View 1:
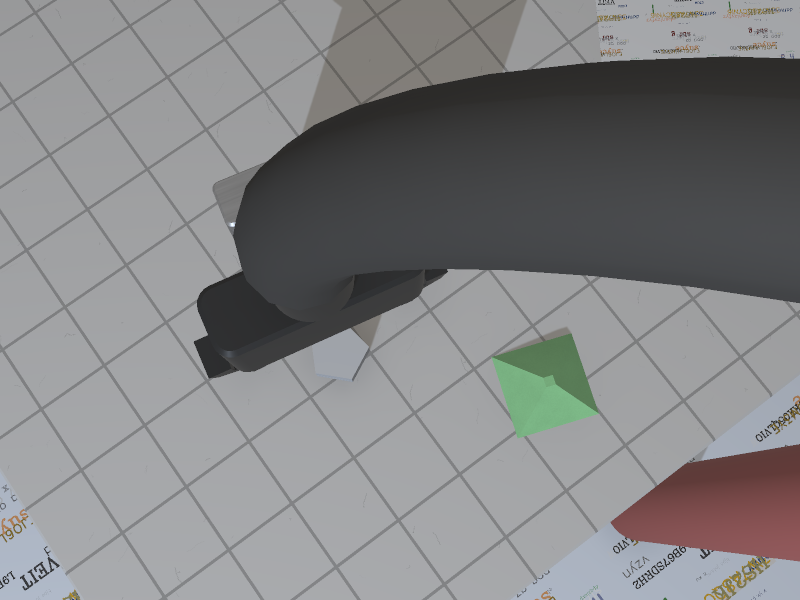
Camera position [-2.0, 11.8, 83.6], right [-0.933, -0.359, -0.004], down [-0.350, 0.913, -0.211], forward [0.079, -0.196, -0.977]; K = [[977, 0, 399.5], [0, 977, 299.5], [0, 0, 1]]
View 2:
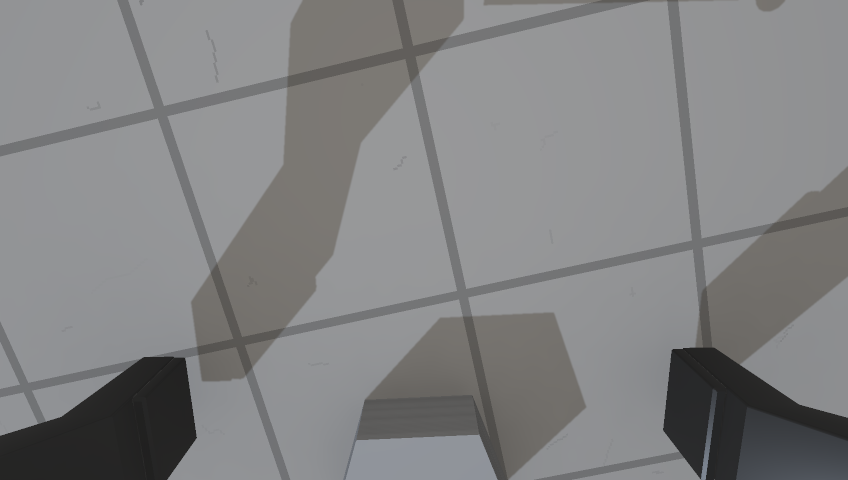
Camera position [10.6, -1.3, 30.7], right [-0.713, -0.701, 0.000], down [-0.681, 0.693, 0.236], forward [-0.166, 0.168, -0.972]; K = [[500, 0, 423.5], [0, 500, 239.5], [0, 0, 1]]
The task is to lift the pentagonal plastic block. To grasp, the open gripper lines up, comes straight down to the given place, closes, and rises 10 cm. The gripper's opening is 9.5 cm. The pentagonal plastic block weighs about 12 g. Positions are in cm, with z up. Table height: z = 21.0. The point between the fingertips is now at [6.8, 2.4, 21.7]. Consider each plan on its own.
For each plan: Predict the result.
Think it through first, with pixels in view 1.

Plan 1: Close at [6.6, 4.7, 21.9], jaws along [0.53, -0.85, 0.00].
Open fingertips: [304, 284] and [330, 428]
Their height above the table: 0.9 cm
Way in: clear.
The fingers overlap it by 0.5 cm from their tips.
Width at the pads: 2.9 cm
Once gripped, the pads press on it about 20° from head-on.
Weight: about 12 g
Center of mass: [338, 353], 1.1 cm horizontally from the middle of where it's gripped
The pads can hold that.
Answer: It's held firmly, and lifts cleanly.

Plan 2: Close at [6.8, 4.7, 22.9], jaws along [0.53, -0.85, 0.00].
Open fingertips: [300, 279] and [325, 426]
Their height above the table: 1.9 cm
Way in: clear.
Between the pads: nothing. They close 0.5 cm short of it.
Answer: The fingers miss it, and close on air.

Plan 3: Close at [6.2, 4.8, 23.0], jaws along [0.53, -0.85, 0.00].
Open fingertips: [308, 284] and [333, 431]
Their height above the table: 2.0 cm
Way in: clear.
Between the pads: nothing. They close 0.6 cm short of it.
Answer: The fingers miss it, and close on air.
